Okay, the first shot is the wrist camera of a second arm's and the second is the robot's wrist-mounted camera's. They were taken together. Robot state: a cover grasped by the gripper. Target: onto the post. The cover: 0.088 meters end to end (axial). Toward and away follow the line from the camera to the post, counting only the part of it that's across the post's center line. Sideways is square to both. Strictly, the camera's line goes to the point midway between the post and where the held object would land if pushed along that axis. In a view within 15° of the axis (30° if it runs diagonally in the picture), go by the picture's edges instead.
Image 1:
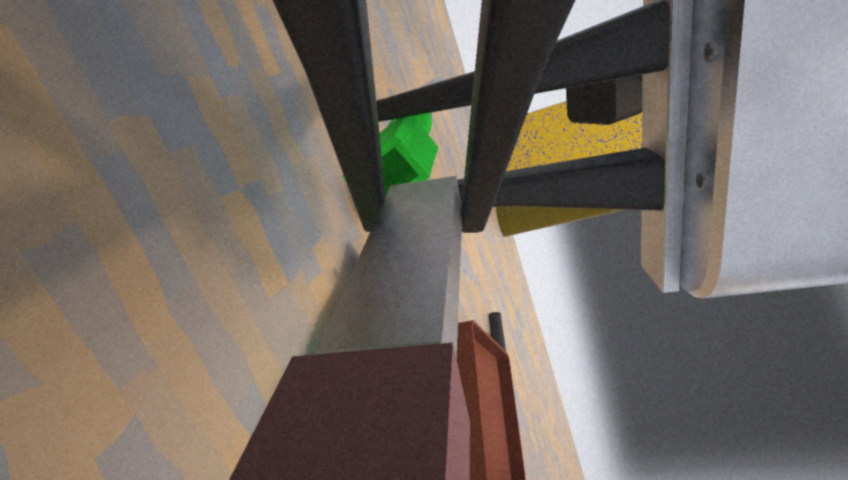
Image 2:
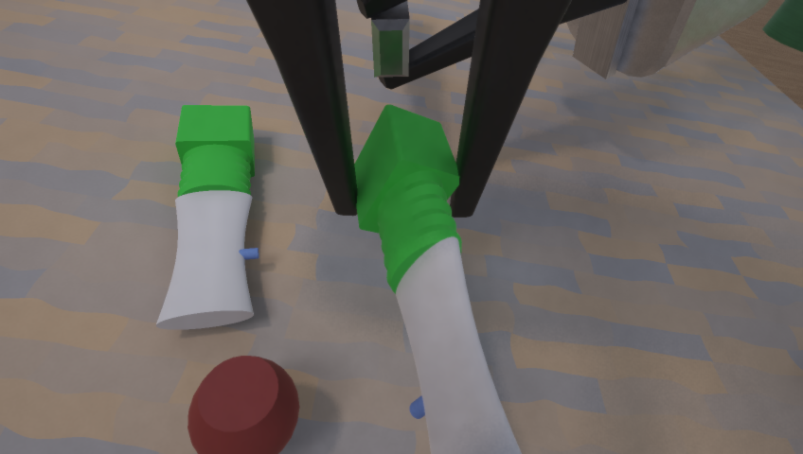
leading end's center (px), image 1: [385, 177]
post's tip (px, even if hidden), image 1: [427, 196]
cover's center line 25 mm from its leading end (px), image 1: [400, 145]
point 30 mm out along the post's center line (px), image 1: [435, 161]
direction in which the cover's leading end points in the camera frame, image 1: [-0.14, 0.57, -0.81]
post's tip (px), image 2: [391, 53]
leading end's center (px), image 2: [395, 147]
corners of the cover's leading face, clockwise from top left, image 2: [386, 102], [442, 123], [402, 185], [350, 171]
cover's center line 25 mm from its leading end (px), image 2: [410, 212]
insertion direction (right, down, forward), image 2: [-0.05, -0.80, 0.59]
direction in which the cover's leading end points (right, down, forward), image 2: [-0.16, -0.75, 0.64]
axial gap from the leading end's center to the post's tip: 21 mm
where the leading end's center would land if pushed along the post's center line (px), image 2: [392, 100]
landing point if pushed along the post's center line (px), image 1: [371, 204]

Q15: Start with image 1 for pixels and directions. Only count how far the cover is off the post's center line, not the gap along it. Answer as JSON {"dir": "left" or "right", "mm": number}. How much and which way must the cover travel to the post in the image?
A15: {"dir": "right", "mm": 13}

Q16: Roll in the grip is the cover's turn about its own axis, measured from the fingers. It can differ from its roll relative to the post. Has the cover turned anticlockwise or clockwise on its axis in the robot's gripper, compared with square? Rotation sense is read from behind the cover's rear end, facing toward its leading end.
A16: clockwise

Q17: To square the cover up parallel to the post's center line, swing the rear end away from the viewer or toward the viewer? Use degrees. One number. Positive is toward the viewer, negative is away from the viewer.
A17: -8

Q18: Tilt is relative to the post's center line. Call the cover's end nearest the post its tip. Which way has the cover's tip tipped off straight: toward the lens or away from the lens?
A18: Away from the lens, by 8°.

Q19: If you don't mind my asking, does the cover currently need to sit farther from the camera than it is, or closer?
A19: closer

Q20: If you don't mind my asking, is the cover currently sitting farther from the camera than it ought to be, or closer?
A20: farther

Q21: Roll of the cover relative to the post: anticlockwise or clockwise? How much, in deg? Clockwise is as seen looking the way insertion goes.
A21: clockwise, 28°

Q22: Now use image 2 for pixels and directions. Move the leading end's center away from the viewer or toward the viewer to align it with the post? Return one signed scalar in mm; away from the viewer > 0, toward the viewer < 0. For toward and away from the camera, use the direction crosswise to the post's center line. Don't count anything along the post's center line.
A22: -16

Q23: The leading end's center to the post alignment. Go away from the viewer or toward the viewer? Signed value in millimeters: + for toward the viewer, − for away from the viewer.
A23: +16
